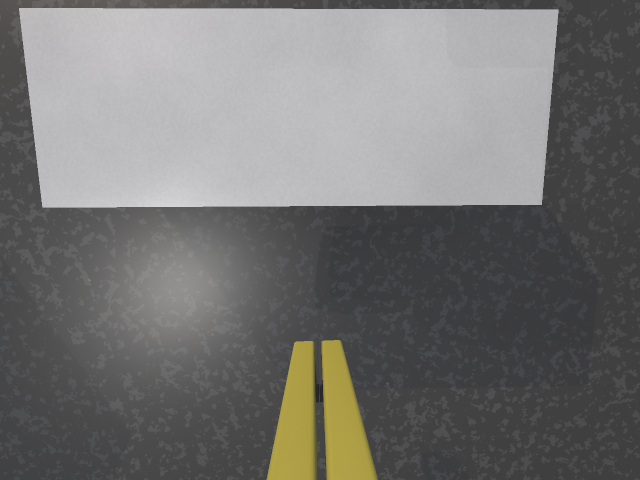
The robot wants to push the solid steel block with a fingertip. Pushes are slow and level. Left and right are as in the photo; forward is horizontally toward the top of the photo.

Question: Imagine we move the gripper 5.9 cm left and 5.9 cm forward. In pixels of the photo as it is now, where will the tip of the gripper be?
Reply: [114, 157]

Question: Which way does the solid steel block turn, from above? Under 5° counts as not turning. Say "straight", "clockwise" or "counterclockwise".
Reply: clockwise

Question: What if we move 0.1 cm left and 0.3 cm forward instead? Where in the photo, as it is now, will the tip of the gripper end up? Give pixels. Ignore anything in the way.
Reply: [314, 340]

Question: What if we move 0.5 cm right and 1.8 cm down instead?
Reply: [331, 327]
